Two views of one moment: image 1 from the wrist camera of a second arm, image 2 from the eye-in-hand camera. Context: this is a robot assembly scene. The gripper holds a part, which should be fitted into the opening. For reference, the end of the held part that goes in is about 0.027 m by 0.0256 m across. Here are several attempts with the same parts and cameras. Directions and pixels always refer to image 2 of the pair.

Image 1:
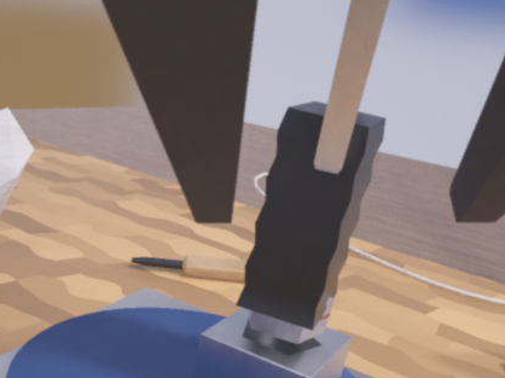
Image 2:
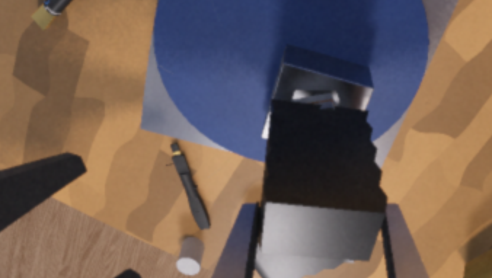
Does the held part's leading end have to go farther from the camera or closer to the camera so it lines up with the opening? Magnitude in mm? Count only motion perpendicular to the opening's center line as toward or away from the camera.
0.0 mm
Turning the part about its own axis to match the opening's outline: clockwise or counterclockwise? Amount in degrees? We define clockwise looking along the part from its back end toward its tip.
clockwise, 8.5°

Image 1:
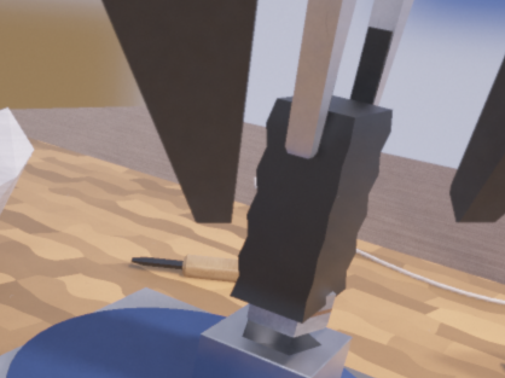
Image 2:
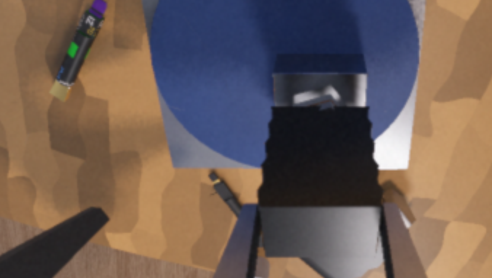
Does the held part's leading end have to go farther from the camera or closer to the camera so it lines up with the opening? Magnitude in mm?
0.0 mm
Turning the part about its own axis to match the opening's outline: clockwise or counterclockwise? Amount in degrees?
0.0°

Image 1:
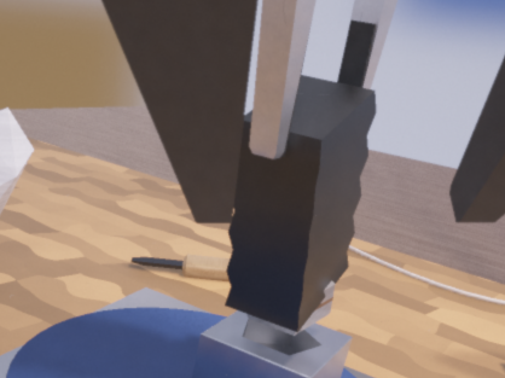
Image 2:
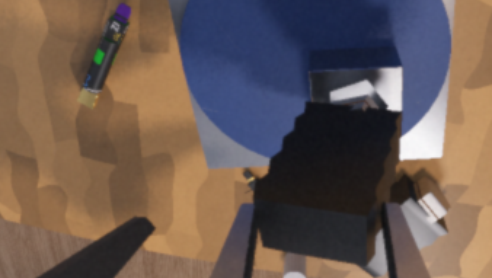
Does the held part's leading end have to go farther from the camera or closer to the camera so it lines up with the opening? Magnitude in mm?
0.0 mm
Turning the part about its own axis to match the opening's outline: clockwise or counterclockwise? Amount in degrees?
0.0°

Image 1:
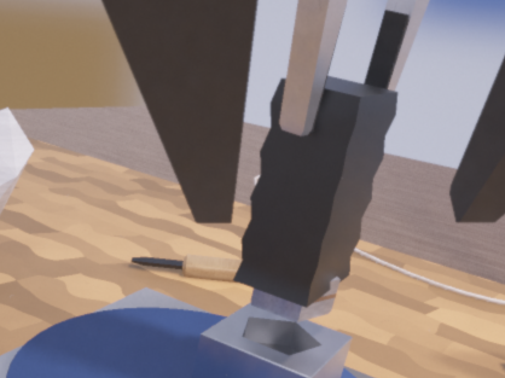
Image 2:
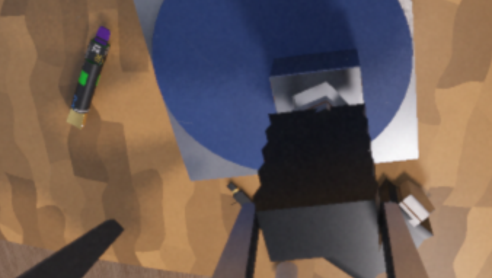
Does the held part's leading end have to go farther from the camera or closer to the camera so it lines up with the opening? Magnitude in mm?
0.0 mm
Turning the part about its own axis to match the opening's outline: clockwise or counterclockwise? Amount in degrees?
0.0°
